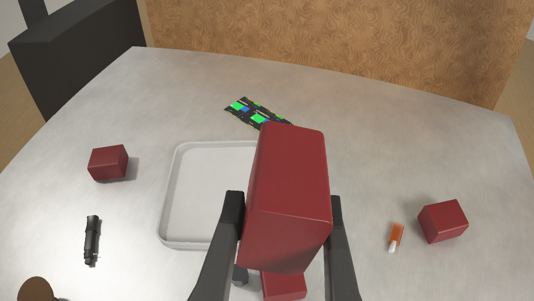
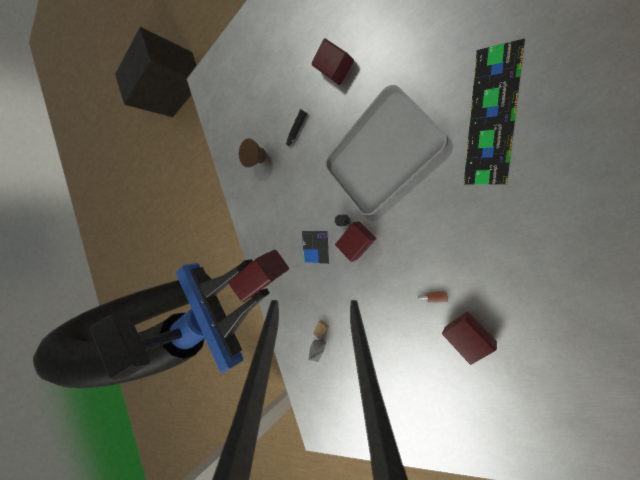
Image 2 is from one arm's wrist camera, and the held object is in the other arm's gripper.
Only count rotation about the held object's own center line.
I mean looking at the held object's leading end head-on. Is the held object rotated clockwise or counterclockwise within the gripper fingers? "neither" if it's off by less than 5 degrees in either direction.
counterclockwise

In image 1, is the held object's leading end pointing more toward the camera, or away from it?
away

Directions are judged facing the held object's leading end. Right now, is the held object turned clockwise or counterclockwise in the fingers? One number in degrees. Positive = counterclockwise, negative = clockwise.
11
